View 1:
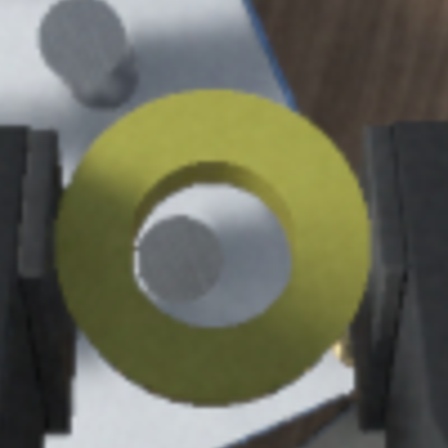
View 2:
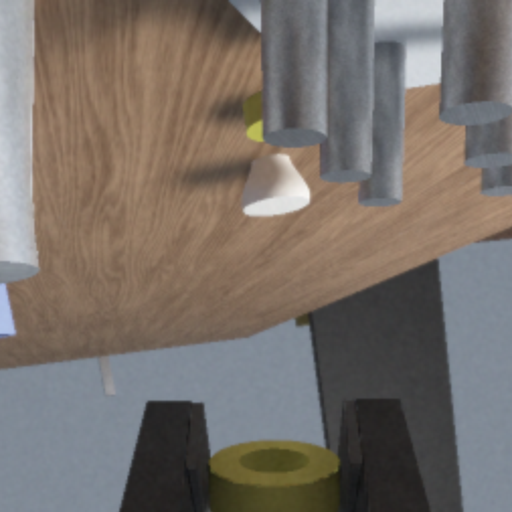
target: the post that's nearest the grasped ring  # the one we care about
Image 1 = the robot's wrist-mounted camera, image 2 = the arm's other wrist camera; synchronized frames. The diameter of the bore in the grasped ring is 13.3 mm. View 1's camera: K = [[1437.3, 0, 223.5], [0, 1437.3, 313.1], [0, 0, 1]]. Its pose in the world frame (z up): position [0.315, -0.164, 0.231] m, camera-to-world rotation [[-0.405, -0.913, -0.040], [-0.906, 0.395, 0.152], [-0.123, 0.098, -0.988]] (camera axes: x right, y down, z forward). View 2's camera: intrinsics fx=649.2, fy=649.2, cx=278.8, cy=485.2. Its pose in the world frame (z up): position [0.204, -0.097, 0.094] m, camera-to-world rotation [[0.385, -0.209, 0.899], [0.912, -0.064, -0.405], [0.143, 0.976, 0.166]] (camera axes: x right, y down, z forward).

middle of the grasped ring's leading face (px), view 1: (212, 261)
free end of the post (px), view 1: (179, 259)
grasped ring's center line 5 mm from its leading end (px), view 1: (212, 251)
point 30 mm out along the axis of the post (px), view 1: (172, 259)
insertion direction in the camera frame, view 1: [-0.01, -0.04, 1.00]
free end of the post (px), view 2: (294, 138)
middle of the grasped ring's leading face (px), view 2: (274, 460)
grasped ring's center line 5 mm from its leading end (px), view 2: (274, 484)
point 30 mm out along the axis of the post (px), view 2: (295, 321)
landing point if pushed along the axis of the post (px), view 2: (270, 138)
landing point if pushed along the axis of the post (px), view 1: (212, 259)
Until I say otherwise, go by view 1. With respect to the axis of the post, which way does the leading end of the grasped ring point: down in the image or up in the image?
down
